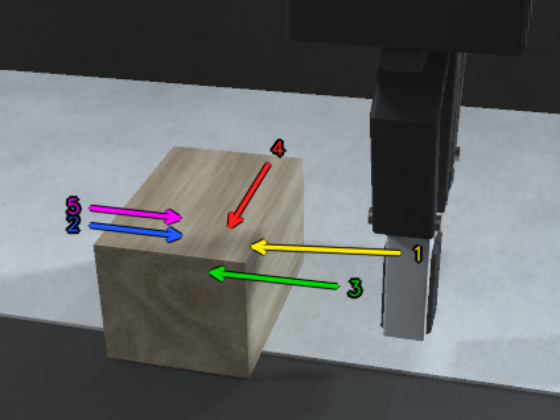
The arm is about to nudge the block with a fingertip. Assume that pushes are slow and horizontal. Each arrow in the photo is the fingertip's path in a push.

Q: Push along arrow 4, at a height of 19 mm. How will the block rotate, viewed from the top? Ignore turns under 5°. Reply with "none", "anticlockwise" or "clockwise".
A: none
